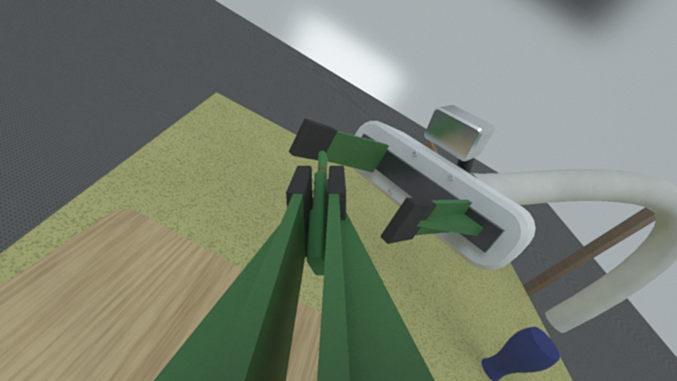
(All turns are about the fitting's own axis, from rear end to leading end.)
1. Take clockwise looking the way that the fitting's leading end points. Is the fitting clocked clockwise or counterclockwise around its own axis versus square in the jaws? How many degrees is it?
counterclockwise, 13°
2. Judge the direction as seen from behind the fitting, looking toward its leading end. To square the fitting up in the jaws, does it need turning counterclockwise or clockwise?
clockwise
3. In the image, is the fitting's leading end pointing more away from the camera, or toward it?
away
